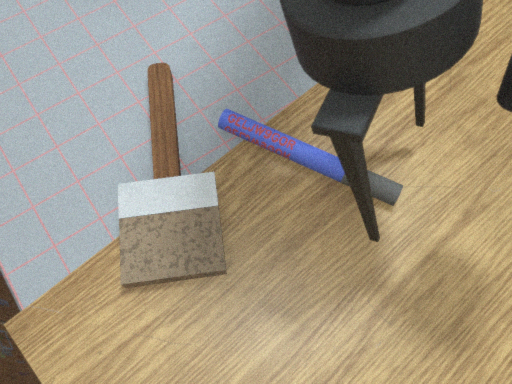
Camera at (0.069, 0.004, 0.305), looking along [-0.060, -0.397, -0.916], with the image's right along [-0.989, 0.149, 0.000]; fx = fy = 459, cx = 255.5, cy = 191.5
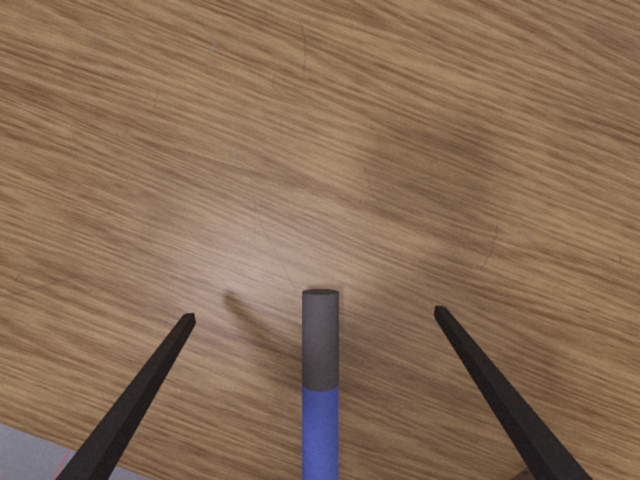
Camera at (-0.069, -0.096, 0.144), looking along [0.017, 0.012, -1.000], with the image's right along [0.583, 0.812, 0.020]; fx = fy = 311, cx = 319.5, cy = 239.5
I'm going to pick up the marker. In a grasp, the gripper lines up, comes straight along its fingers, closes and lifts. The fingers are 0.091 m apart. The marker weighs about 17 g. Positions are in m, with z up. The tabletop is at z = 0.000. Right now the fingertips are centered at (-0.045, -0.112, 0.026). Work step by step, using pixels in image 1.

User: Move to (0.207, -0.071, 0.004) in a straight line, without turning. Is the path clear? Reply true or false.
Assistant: Path of the gripper's tip: (399, 179) to (28, 302)
Height above the table: 0.026 m to 0.004 m
After 0.150 m, a finger hits the paintbrush at (216, 190).
Answer: false
